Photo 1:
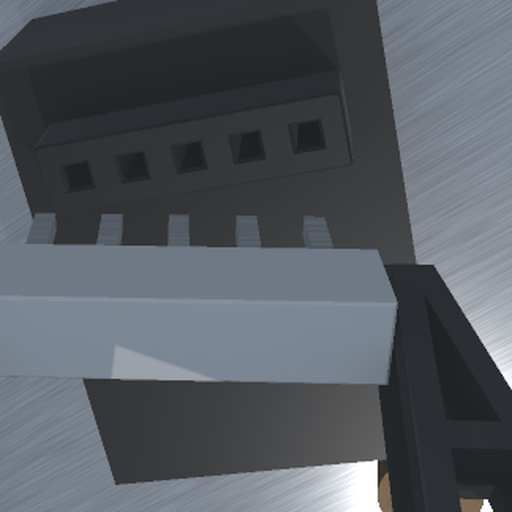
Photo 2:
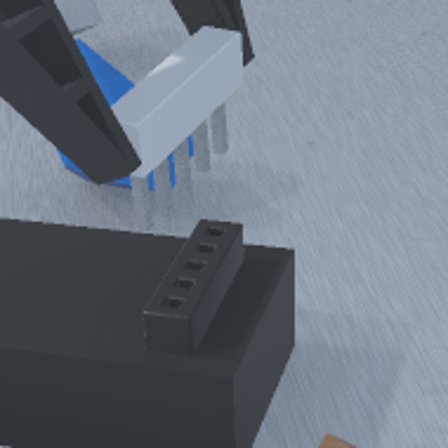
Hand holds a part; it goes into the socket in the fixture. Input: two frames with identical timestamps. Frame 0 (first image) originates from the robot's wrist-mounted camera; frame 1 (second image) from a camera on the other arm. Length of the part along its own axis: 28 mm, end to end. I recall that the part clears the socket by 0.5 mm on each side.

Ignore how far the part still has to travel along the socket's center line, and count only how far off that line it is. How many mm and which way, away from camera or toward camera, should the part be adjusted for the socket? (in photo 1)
0.8 mm toward the camera.
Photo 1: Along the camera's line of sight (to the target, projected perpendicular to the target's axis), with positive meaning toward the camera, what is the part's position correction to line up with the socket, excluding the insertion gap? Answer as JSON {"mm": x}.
{"mm": 0.8}
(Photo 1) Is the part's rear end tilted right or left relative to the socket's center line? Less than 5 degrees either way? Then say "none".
right
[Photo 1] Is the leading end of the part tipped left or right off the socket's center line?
left
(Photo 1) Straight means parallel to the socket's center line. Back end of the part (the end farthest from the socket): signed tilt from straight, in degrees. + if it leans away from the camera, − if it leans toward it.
-3.2°
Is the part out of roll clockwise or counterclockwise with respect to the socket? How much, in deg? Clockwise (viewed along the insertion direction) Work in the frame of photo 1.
13.8 degrees clockwise
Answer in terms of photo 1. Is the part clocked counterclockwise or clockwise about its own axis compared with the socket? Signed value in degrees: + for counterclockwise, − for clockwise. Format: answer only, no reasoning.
-13.8
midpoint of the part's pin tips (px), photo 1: [178, 224]
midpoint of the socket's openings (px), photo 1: [188, 157]
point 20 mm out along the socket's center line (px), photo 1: [168, 218]
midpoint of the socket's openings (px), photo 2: [195, 264]
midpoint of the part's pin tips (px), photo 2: [184, 188]
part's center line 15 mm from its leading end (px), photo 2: [178, 127]
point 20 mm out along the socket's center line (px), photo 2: [191, 182]
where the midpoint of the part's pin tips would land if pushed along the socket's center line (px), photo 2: [188, 266]
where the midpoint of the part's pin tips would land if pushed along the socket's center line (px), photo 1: [196, 165]
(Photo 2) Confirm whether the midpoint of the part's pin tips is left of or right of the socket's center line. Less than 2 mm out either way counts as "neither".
neither
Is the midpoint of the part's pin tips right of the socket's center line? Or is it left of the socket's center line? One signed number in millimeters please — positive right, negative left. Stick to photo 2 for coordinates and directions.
-1.5
